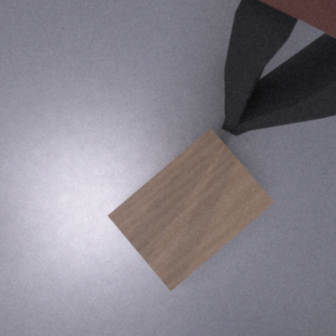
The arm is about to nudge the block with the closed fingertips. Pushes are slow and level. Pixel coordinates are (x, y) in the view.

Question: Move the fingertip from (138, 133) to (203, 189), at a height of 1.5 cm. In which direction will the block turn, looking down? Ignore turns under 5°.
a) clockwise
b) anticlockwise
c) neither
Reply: a
